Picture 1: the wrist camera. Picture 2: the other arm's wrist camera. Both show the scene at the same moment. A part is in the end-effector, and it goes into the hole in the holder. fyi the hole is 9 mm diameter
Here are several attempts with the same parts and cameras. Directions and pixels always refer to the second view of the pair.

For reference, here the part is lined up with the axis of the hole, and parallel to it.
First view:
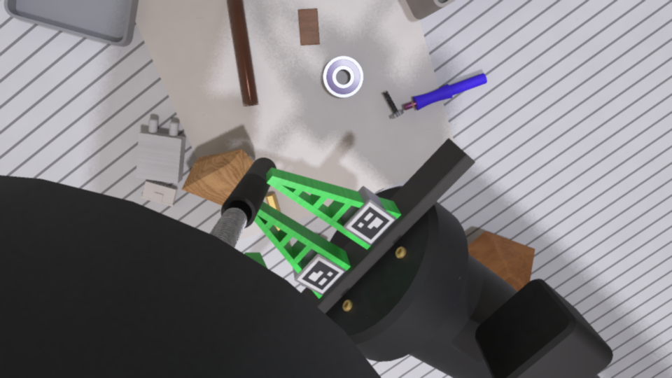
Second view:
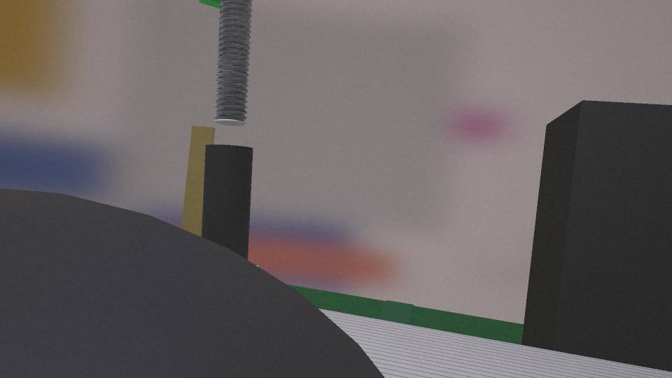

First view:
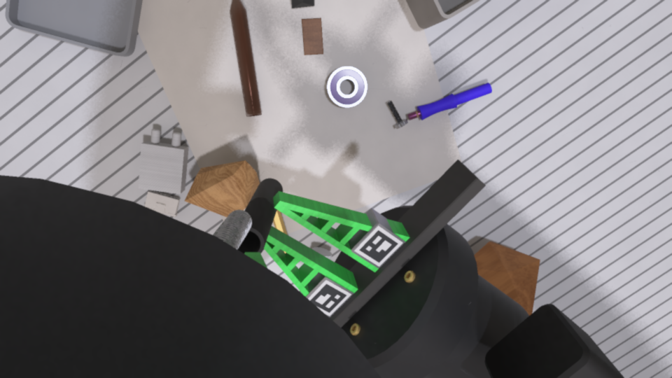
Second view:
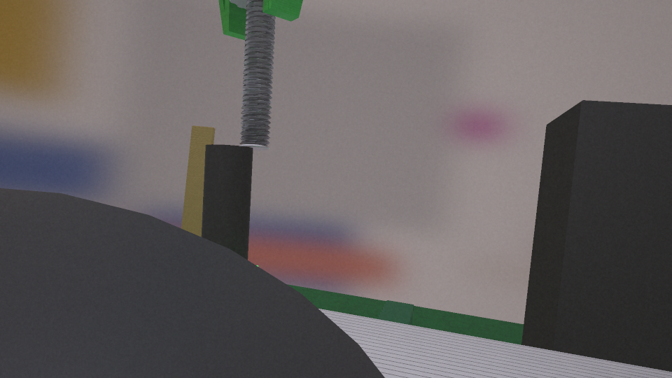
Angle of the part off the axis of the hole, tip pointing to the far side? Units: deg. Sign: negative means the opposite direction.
-2.5
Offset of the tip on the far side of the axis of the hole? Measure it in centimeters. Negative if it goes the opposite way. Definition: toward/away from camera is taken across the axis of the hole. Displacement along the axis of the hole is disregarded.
0.5
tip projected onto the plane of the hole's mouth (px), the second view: [254, 149]

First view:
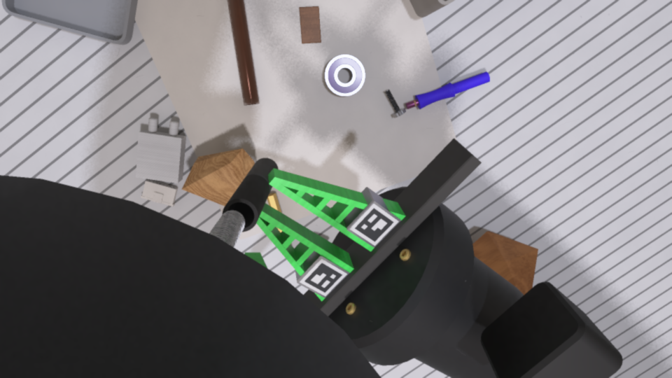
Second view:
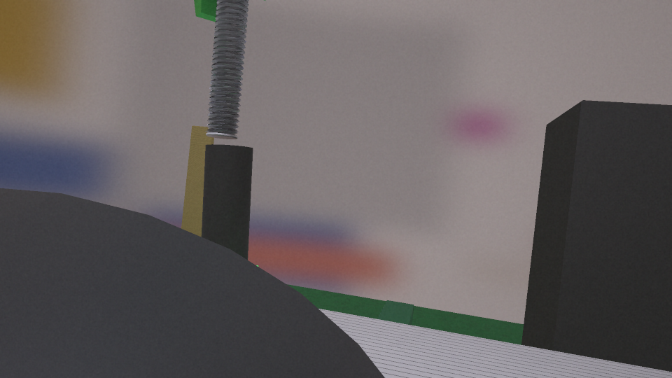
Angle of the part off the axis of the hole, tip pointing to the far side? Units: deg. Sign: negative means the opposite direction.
0.0
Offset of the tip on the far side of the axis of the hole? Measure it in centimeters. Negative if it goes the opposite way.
0.1
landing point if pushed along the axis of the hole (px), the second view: [221, 146]

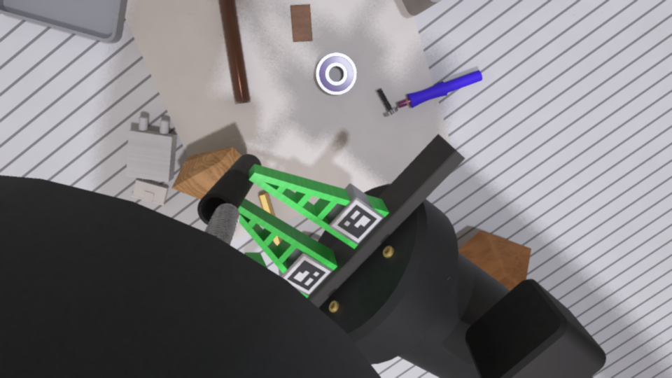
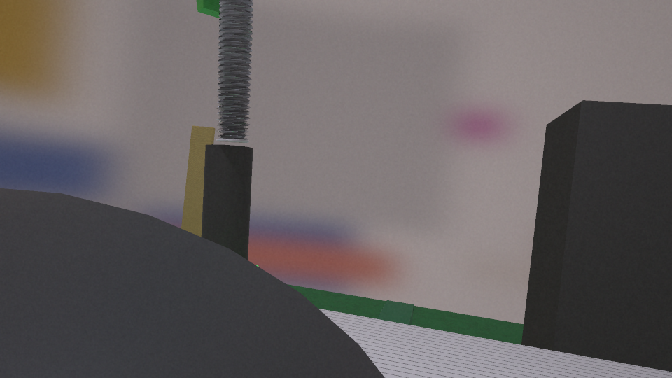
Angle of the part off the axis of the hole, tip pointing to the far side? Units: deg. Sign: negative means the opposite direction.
3.7
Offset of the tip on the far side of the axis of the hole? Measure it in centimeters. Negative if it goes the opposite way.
-0.4
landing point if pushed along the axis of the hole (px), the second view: [232, 145]

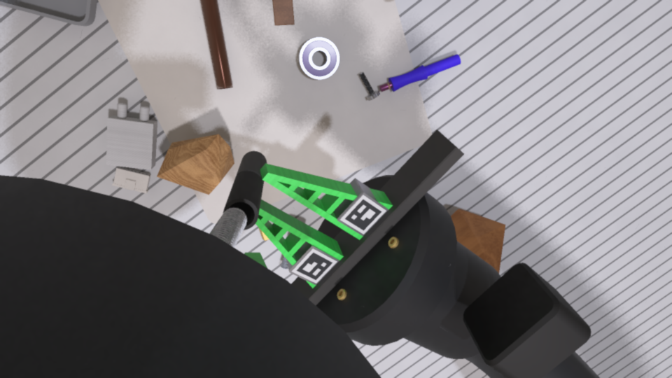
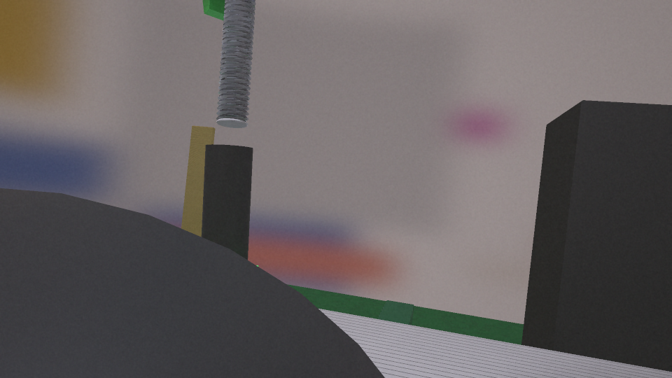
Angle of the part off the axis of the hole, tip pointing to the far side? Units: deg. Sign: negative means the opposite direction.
-6.0
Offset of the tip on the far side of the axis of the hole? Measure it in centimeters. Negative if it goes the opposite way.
0.2
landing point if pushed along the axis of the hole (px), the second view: [231, 147]

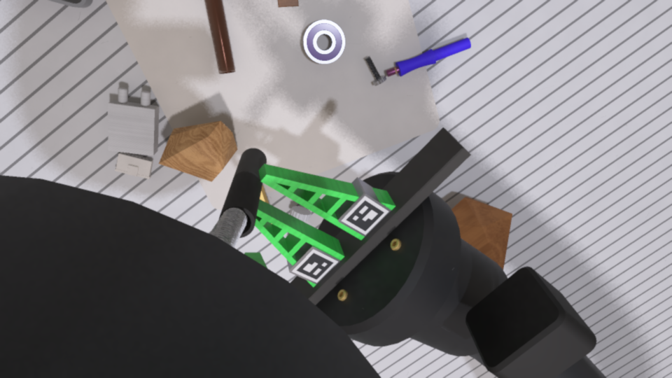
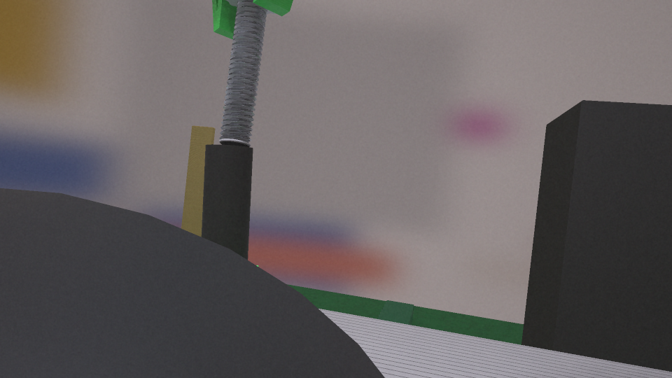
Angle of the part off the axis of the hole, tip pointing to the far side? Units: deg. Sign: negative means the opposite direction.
-6.5
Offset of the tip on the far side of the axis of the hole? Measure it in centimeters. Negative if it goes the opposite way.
0.1
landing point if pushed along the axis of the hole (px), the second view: [234, 147]
